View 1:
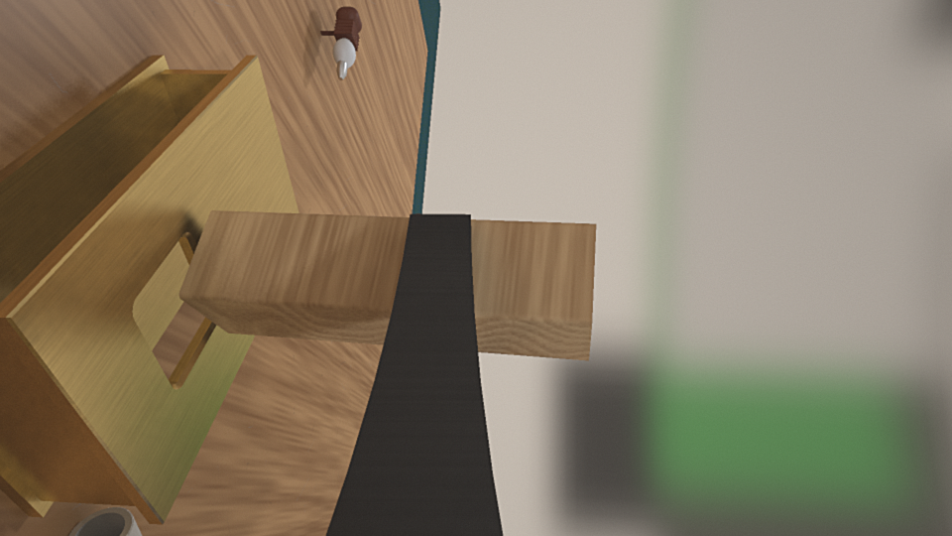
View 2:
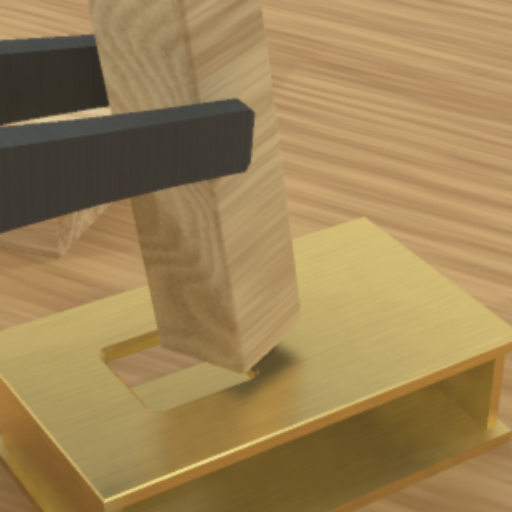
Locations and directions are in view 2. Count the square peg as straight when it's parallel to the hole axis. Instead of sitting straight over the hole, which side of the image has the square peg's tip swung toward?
Right
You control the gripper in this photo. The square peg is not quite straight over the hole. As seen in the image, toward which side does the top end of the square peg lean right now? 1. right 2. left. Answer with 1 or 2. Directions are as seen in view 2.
2
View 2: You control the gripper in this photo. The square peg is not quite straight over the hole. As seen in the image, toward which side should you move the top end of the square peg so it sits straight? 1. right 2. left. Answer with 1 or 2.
1
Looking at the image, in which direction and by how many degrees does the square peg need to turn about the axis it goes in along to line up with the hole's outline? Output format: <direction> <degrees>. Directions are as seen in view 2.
clockwise 22.6
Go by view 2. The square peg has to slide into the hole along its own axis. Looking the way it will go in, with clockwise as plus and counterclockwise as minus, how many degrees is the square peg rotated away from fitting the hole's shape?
-22.6°
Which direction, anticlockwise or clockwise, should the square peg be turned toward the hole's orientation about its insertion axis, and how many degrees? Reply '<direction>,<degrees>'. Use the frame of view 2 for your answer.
clockwise,22.6
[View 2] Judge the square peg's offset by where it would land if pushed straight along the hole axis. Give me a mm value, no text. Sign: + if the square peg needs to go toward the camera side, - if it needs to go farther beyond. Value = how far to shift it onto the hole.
5.9
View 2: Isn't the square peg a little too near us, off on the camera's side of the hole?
No
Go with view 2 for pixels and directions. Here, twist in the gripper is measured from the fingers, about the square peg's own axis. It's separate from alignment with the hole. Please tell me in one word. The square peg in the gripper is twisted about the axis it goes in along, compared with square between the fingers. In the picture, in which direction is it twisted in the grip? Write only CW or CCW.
CCW
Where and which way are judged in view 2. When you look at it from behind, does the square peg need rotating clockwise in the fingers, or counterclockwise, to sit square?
clockwise
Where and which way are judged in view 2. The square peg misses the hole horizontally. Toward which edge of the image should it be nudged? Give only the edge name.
left
